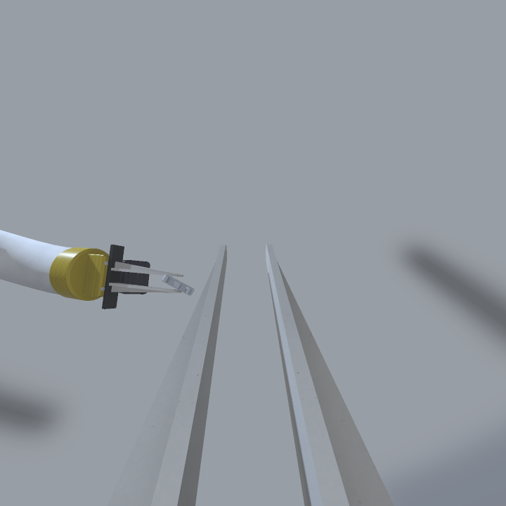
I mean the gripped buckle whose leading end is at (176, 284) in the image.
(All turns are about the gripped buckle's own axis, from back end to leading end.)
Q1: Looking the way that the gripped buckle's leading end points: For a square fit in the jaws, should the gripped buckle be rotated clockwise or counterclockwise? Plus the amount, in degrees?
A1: Clockwise, 23°
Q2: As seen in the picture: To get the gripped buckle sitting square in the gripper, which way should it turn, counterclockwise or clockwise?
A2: Counterclockwise
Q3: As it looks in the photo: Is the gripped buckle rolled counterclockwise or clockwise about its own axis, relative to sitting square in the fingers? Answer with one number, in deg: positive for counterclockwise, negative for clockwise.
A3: -23
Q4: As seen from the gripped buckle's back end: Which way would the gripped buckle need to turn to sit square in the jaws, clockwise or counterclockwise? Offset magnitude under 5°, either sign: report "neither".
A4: Clockwise
